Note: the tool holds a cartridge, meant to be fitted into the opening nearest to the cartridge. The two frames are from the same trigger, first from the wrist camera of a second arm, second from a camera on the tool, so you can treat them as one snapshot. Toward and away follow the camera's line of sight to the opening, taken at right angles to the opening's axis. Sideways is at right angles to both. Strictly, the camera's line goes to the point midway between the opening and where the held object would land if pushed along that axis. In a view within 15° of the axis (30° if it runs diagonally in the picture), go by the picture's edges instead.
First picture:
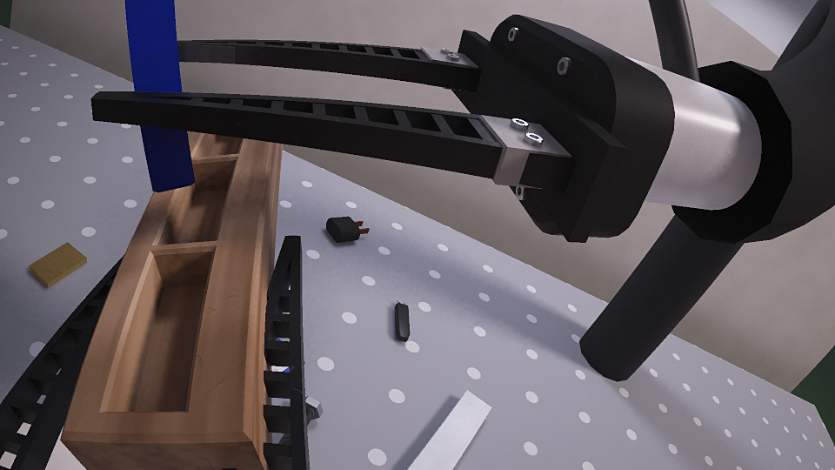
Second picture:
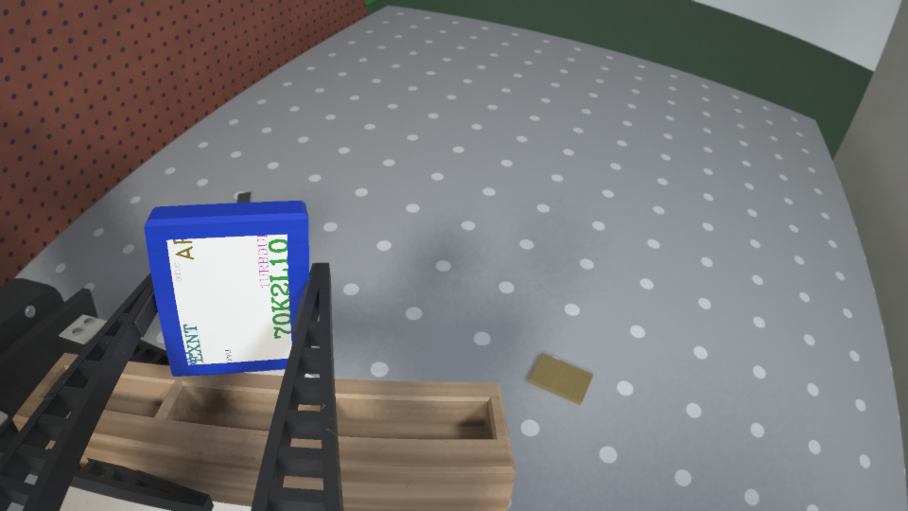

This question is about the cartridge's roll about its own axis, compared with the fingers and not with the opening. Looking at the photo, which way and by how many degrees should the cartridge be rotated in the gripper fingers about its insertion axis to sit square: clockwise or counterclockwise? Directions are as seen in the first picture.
clockwise, 17°

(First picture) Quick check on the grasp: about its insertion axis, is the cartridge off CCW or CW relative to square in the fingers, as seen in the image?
CCW

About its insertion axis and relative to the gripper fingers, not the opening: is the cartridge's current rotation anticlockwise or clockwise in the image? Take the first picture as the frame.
anticlockwise

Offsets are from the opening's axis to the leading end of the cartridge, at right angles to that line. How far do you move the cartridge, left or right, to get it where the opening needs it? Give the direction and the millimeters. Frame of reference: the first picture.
6.3 mm right

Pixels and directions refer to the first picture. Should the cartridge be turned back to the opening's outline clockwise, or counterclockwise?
clockwise

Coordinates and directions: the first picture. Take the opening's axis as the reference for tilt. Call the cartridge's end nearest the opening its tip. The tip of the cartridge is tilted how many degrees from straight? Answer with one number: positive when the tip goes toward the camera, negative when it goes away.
+3°

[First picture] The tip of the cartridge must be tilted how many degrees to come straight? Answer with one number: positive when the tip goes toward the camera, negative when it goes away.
-3°

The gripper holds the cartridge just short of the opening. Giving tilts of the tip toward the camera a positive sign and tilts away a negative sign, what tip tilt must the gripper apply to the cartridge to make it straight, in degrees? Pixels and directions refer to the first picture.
-3°
